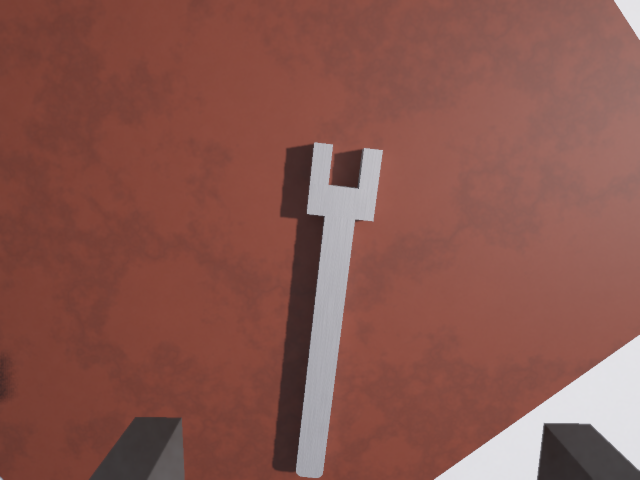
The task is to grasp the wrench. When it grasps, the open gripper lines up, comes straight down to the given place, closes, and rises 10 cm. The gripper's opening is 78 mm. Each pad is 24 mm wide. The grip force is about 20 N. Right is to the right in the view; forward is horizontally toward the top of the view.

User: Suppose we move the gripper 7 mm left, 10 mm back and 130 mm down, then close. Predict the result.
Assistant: It's held firmly, and lifts cleanly.

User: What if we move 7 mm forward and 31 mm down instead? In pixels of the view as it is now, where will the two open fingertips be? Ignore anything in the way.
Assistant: (218, 365) and (482, 369)

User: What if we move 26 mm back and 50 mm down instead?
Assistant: (235, 427) and (455, 431)

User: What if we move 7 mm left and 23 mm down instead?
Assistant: (188, 403) and (467, 408)
